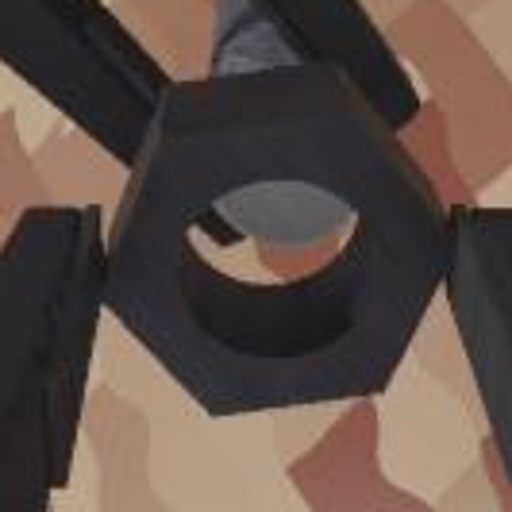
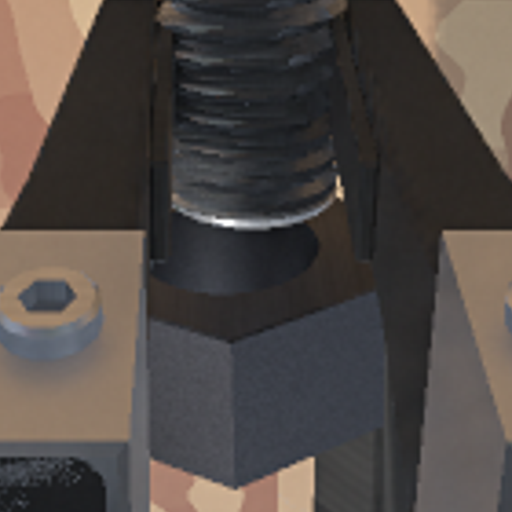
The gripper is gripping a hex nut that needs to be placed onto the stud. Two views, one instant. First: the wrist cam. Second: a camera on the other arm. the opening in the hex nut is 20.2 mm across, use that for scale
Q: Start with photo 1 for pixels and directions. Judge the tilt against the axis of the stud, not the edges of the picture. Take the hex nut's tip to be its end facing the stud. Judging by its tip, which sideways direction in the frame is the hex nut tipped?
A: Left
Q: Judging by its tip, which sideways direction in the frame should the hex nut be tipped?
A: Right
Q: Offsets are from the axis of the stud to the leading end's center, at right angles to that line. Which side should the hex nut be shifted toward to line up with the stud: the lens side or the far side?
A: the lens side
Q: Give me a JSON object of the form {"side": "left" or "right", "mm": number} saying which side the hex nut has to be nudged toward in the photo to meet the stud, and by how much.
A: {"side": "right", "mm": 2.2}
